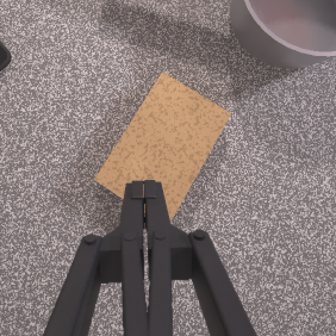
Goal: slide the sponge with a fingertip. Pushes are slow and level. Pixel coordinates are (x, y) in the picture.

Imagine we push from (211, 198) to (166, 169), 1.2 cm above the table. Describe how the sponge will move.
It slides, and turns clockwise by about 20° (seen from above).
